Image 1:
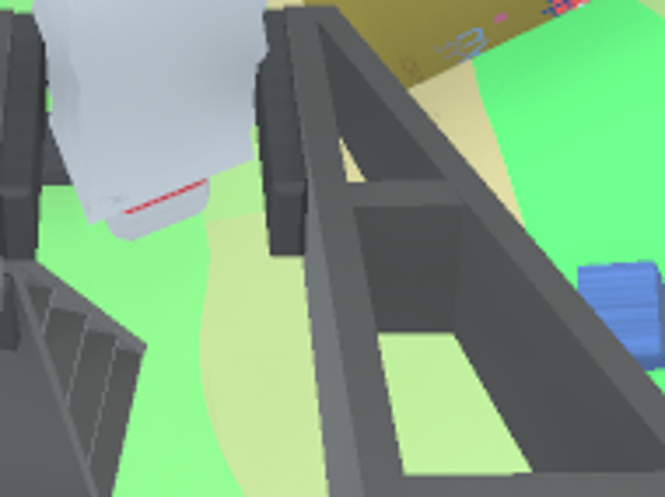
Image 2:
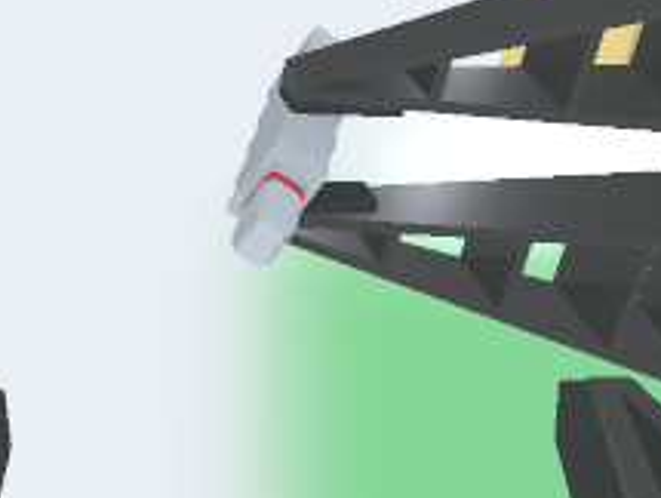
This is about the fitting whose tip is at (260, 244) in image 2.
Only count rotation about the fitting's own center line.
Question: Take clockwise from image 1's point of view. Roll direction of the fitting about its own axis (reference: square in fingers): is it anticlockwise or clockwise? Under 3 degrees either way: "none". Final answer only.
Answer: Anticlockwise

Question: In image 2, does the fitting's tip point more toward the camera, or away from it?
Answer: Toward

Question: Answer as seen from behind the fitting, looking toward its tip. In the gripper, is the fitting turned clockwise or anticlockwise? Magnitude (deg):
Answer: 21 degrees anticlockwise
